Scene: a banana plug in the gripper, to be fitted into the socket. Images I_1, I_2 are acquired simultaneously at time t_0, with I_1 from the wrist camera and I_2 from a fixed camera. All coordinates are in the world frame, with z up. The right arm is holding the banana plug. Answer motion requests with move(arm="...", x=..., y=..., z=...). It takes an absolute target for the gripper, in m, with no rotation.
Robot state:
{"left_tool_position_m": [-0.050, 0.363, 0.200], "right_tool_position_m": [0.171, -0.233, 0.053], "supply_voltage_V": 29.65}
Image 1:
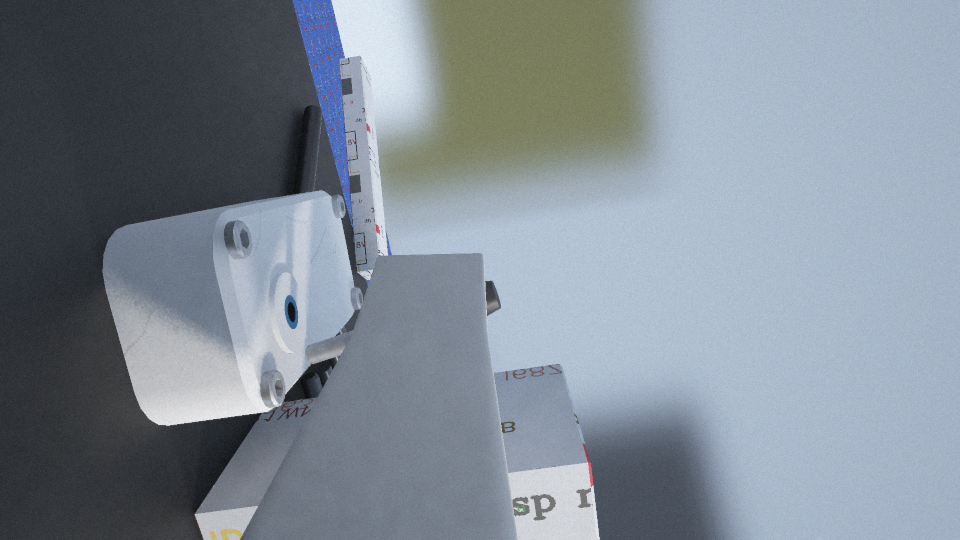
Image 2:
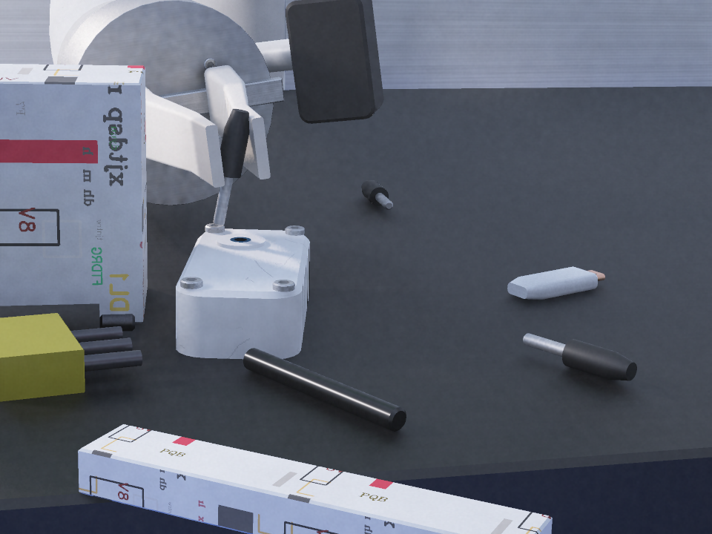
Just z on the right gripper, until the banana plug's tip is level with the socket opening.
move(arm="right", x=0.171, y=-0.233, z=0.049)
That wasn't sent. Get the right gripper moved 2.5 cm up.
move(arm="right", x=0.171, y=-0.233, z=0.078)
